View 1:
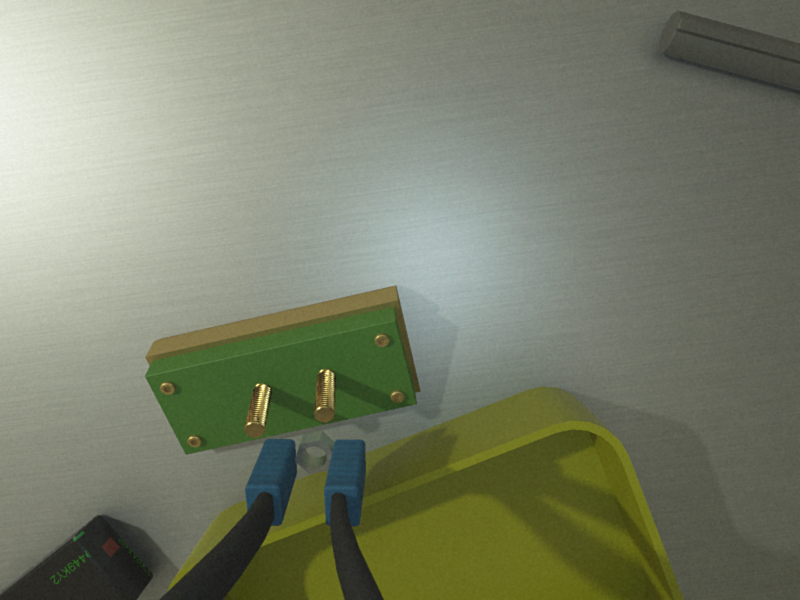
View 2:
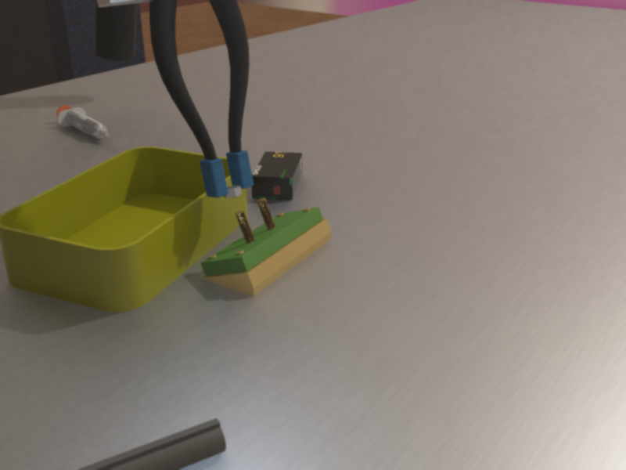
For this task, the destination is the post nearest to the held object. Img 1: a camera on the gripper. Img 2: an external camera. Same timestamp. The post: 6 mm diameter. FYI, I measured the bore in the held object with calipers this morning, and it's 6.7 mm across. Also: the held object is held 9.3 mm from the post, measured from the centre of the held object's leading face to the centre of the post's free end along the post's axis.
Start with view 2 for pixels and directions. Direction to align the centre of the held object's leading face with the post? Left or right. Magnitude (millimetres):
0 mm
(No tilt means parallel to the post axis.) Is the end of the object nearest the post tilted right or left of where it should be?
left
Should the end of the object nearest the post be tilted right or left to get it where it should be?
right
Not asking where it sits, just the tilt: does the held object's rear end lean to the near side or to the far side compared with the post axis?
Near side
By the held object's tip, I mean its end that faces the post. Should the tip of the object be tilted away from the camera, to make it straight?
No
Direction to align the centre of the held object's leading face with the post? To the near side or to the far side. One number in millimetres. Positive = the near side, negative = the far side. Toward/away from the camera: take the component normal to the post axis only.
4
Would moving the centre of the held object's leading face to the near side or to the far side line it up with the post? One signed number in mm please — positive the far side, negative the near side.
-4
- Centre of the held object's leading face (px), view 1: (317, 446)
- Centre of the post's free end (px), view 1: (324, 414)
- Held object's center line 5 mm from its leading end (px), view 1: (314, 457)
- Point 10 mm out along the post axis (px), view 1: (323, 438)
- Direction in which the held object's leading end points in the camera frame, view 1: [0.02, -0.33, 0.94]
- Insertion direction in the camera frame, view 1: [-0.07, -0.47, 0.88]
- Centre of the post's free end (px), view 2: (239, 211)
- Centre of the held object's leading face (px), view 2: (232, 196)
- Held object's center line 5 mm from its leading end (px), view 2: (231, 187)
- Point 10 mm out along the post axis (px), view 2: (233, 195)
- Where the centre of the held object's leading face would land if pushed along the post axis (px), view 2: (238, 210)
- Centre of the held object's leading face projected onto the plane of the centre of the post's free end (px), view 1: (318, 424)
